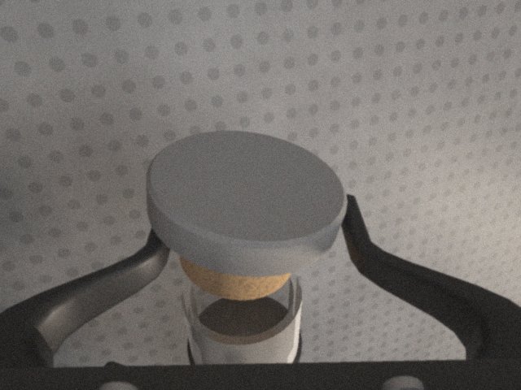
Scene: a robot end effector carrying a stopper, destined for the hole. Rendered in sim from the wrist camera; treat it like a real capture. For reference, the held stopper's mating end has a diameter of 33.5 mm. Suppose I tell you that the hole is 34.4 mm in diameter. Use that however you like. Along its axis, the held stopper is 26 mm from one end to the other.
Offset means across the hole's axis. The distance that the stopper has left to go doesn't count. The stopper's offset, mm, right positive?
-0.8 mm

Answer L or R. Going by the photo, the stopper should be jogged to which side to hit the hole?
R

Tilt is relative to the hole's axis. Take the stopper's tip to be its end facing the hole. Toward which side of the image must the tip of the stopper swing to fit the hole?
Right

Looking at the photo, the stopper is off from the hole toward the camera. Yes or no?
Yes

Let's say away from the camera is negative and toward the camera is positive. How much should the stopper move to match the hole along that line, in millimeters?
-7.9 mm
